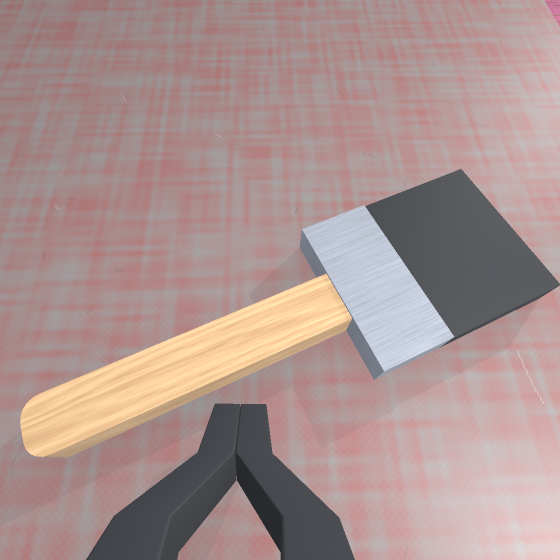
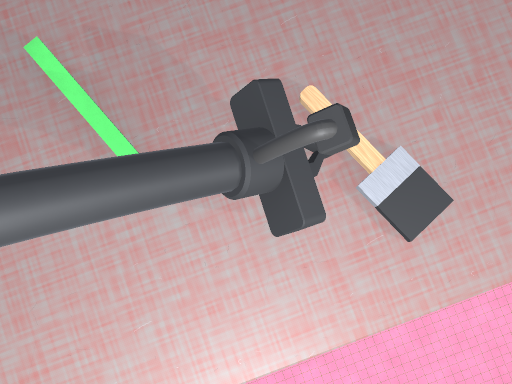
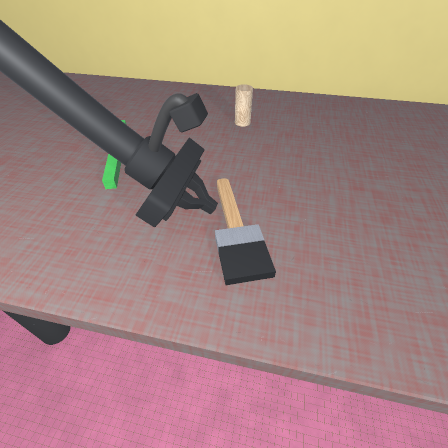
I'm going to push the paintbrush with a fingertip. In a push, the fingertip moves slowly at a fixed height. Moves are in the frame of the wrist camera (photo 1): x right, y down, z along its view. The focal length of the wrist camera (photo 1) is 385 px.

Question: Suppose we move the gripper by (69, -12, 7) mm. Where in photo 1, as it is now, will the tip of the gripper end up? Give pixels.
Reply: (460, 373)

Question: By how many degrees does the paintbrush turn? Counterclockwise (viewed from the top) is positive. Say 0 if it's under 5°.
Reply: 0

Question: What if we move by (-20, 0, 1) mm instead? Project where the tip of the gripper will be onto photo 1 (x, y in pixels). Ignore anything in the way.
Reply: (176, 417)

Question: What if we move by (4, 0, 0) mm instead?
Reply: (254, 418)

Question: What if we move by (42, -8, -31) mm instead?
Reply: (416, 432)

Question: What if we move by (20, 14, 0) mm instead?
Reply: (307, 465)
